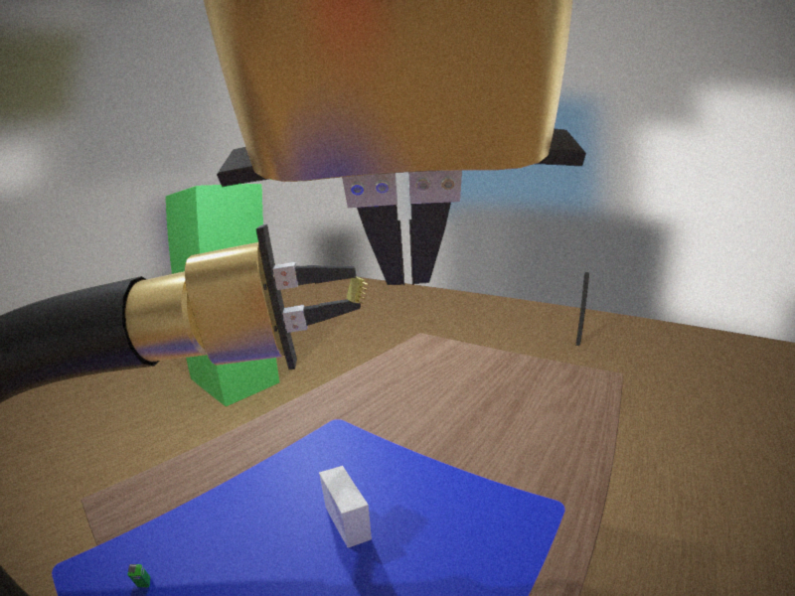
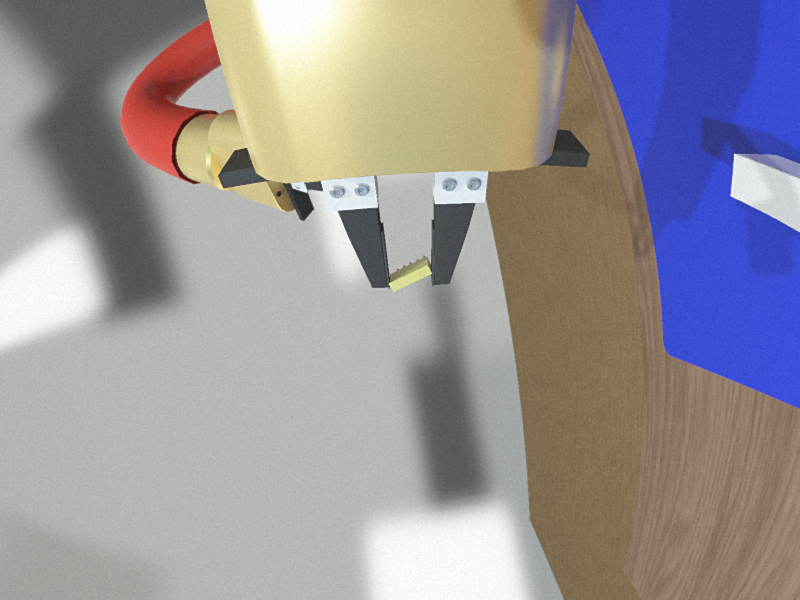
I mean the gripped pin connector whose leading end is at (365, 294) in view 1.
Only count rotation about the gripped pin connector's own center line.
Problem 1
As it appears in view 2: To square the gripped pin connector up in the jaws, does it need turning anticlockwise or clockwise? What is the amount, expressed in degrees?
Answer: Clockwise, 24°

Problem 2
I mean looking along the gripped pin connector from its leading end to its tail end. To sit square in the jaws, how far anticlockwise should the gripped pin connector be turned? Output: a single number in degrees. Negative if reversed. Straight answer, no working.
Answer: 24

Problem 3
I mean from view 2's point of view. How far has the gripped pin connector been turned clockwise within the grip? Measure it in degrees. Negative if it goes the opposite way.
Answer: -24
